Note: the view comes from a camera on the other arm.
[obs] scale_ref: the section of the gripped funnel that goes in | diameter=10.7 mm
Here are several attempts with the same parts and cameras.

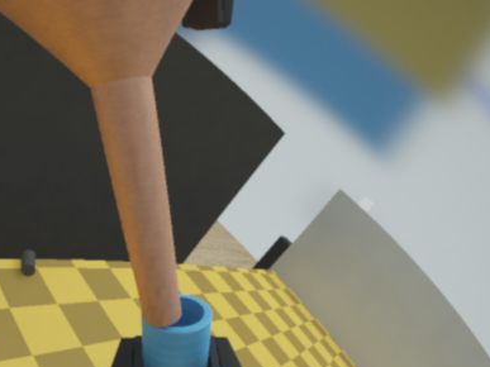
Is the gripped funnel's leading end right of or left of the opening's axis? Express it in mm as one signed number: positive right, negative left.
-3.2
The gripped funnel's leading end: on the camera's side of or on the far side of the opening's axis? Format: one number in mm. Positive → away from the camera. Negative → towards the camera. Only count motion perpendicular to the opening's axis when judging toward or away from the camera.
-3.6
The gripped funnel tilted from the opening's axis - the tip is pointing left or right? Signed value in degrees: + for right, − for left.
8.4
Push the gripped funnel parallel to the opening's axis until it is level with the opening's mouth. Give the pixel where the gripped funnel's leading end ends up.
(162, 319)

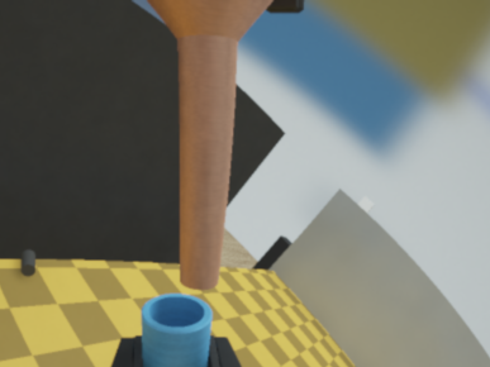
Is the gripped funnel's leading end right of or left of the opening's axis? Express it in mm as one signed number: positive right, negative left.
4.7
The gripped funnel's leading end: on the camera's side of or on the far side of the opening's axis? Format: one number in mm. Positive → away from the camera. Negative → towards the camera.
-1.1
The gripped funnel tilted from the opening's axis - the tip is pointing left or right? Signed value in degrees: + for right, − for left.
-0.1
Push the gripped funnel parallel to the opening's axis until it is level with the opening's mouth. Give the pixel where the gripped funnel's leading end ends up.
(196, 314)

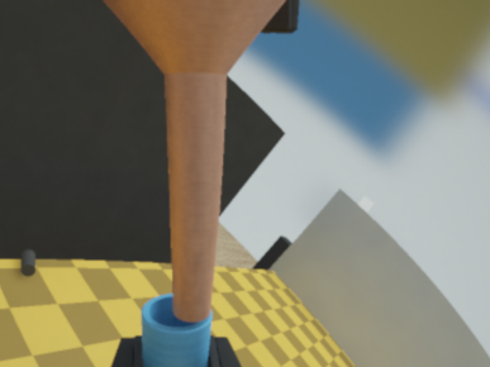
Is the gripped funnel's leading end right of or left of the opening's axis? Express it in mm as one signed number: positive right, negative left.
3.5
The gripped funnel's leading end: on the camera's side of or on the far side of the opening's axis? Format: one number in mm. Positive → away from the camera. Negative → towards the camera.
-2.6
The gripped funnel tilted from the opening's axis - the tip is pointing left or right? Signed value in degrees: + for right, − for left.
1.0
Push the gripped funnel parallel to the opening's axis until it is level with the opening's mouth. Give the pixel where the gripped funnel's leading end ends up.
(191, 317)

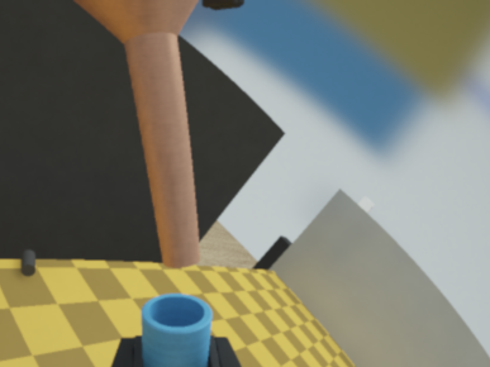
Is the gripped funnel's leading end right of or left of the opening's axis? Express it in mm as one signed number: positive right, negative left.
0.8
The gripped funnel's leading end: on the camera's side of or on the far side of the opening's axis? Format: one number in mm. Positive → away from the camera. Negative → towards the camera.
3.7
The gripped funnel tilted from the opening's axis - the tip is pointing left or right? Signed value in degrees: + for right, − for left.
8.0
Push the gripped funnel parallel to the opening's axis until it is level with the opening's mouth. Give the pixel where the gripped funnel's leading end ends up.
(180, 302)
